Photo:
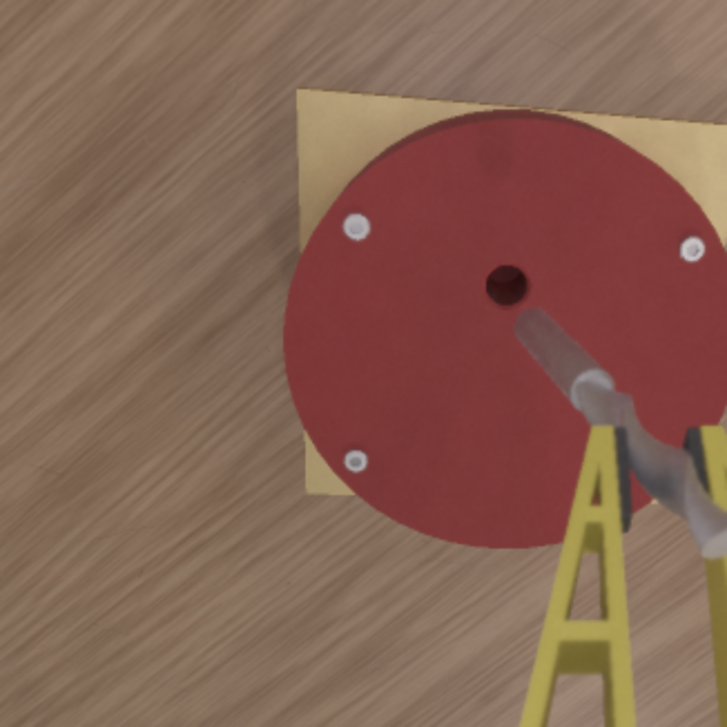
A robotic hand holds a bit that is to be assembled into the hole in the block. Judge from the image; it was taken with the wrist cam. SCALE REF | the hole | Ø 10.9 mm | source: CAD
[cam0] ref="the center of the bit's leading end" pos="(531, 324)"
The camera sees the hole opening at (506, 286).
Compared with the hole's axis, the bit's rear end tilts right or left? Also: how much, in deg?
Right, 12 deg
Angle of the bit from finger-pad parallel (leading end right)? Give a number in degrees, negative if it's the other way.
-18
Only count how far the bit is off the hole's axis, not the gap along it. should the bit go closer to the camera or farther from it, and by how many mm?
closer to the camera, 2 mm
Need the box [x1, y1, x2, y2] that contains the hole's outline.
[485, 265, 528, 306]
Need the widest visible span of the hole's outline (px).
42 px
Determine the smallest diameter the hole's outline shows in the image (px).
40 px
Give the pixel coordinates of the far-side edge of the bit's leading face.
(534, 338)
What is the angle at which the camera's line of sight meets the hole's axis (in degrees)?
17 deg
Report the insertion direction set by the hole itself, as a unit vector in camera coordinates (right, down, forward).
[-0.10, -0.38, 0.92]
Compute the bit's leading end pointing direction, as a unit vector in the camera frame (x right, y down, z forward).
[-0.30, -0.36, 0.88]
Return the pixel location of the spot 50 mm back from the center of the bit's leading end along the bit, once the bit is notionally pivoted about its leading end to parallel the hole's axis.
(555, 421)
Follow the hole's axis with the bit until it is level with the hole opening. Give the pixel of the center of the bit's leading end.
(522, 290)
